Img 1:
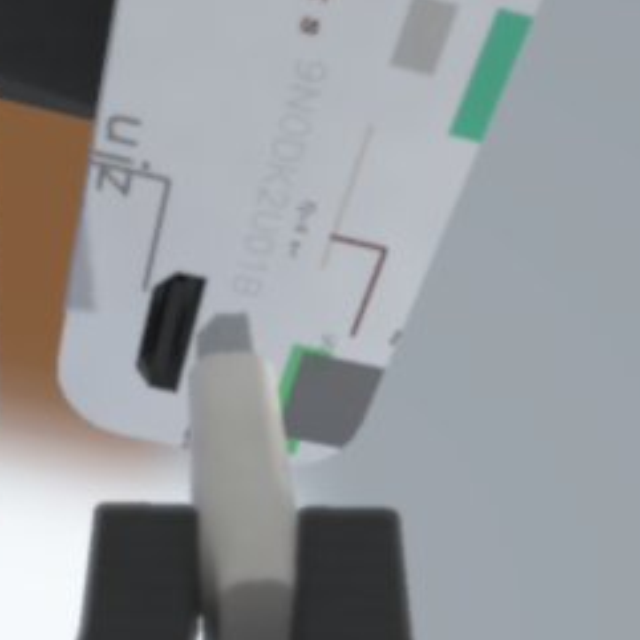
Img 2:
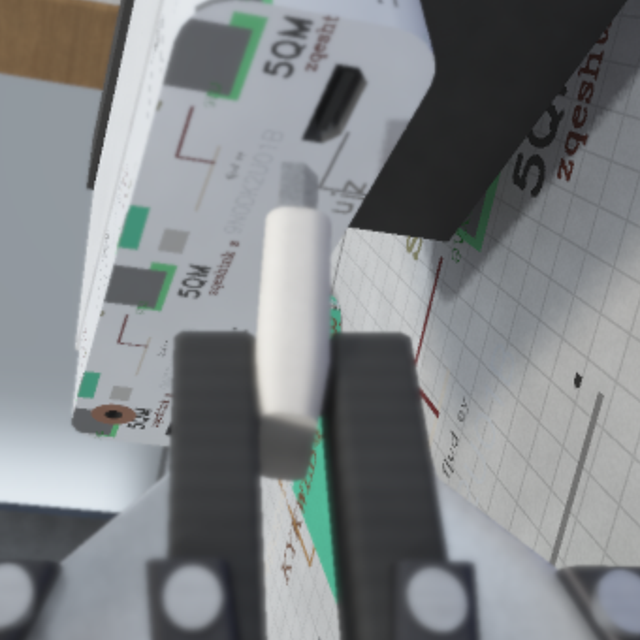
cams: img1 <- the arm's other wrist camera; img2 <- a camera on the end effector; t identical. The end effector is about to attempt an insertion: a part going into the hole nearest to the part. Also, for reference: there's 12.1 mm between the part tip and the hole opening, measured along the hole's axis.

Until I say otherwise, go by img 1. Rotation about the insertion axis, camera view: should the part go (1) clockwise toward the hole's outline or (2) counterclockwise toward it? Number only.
1
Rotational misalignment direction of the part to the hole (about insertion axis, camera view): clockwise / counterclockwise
counterclockwise
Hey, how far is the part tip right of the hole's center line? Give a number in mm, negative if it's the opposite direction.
5.4
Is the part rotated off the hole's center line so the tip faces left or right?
left
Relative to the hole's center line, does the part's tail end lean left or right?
right
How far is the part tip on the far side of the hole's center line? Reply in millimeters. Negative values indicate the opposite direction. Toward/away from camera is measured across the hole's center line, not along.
-4.5
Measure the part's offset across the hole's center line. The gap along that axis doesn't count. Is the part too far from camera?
No
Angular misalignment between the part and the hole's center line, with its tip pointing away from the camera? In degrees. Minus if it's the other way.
-1
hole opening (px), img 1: [167, 332]
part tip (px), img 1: [220, 374]
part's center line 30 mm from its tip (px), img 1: [251, 623]
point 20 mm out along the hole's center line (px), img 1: [157, 465]
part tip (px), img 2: [296, 199]
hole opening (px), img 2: [335, 106]
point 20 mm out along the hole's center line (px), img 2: [352, 230]
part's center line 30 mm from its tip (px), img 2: [286, 427]
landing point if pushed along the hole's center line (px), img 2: [290, 128]
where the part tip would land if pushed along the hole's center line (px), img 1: [223, 298]
